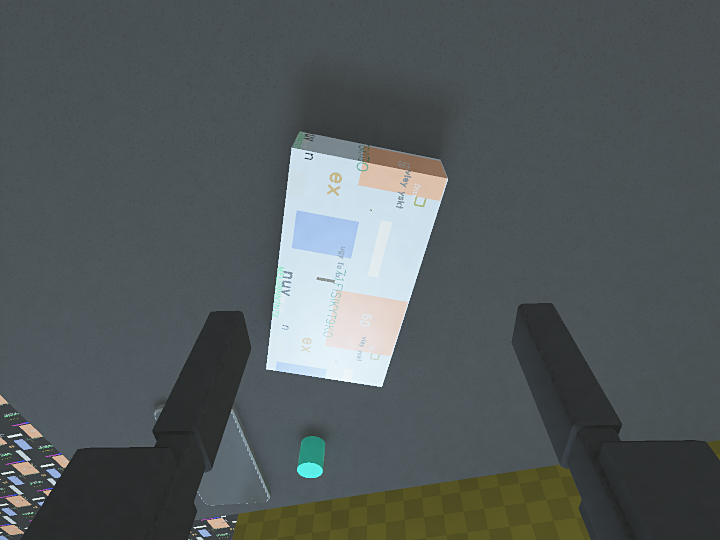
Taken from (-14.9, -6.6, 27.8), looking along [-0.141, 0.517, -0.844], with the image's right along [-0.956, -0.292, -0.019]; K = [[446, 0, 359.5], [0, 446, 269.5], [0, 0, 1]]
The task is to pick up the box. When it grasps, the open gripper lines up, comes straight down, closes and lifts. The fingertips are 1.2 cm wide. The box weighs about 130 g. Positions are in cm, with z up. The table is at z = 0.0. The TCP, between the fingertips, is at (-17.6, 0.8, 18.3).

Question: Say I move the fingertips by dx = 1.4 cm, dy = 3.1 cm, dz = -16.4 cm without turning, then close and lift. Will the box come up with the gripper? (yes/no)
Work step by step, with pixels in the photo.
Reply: Open fingertips: (278, 189) and (396, 185)
Their height above the table: 1.9 cm
Way in: a finger hits the box at (399, 204).
Answer: no

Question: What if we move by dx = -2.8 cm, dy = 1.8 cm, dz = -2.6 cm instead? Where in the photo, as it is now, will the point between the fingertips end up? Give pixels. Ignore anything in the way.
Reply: (436, 336)

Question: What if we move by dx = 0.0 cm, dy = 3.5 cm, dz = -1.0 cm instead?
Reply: (346, 386)

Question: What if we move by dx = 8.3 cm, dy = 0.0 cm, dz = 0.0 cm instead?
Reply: (60, 247)

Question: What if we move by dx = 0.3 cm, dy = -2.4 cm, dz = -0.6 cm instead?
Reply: (396, 240)

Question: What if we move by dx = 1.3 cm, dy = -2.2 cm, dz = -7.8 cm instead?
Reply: (362, 151)

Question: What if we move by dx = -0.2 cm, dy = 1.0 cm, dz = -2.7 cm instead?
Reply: (375, 297)

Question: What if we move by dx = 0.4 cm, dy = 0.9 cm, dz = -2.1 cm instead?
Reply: (359, 302)

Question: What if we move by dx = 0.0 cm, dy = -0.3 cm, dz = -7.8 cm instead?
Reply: (378, 202)
